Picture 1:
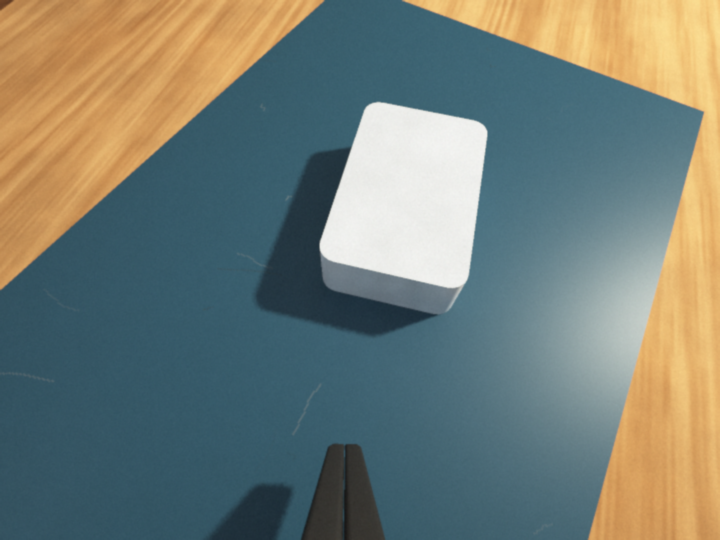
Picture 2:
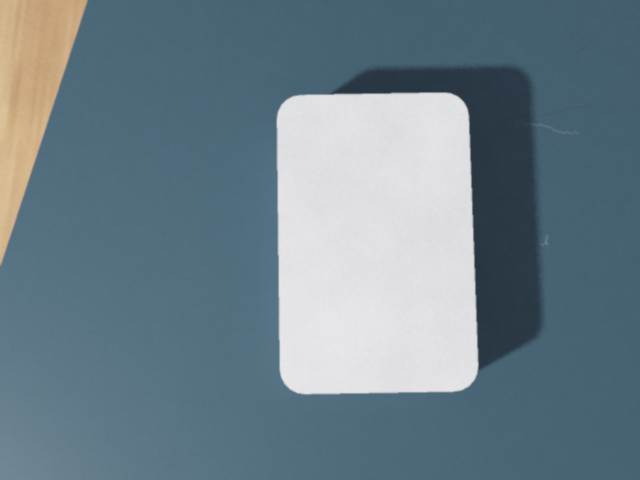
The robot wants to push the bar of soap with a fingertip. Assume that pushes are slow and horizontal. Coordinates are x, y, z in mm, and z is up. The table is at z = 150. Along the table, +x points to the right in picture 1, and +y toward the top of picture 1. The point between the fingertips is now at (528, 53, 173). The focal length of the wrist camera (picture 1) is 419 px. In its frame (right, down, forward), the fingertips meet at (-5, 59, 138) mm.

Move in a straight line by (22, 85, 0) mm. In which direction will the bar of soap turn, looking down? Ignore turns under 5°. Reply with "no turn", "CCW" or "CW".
no turn
